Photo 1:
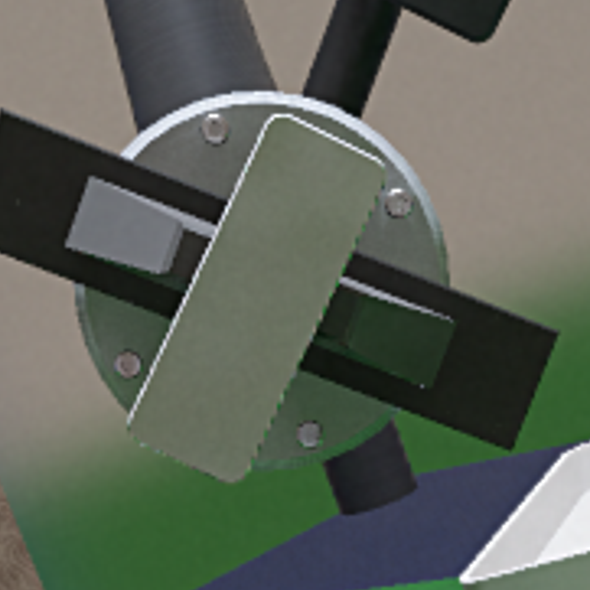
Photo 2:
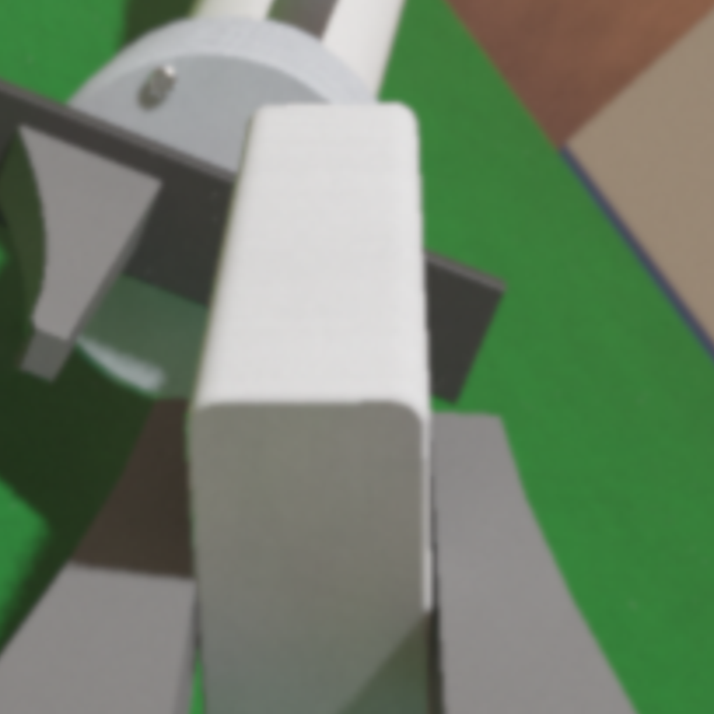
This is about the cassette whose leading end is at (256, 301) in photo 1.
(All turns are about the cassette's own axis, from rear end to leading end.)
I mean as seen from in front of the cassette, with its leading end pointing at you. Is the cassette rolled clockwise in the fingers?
yes
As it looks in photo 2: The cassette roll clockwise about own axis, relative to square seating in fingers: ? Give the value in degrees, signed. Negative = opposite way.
-4.5
